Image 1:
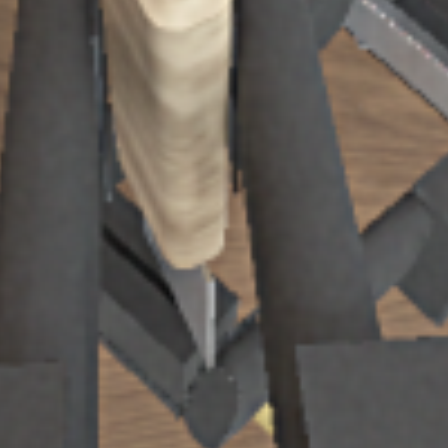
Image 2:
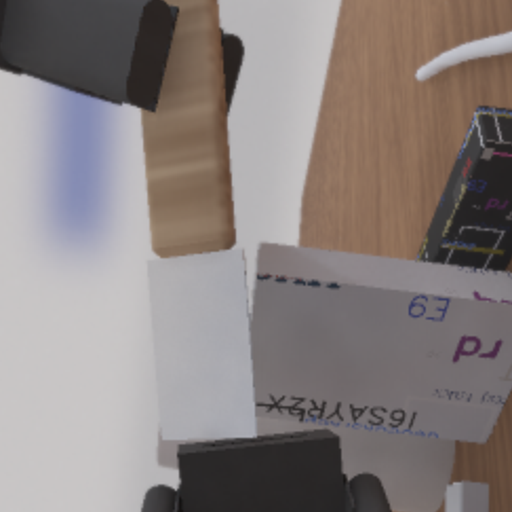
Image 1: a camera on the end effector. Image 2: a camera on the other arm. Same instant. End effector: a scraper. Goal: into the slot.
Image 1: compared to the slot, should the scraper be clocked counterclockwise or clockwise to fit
counterclockwise
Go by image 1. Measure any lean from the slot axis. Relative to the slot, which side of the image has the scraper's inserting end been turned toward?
Right
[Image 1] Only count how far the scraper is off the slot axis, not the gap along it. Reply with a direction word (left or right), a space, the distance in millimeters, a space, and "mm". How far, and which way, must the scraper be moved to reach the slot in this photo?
left 8.9 mm
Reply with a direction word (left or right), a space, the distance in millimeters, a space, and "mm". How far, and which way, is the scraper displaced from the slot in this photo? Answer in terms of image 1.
right 8.9 mm
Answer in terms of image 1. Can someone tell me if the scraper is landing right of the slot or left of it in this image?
It's landing right of it.
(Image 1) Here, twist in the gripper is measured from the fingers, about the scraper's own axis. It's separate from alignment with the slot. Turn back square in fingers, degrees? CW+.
+22°
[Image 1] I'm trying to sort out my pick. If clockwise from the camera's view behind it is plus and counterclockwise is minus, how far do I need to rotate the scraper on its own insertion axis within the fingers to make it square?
22°
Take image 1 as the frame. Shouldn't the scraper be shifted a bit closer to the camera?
No
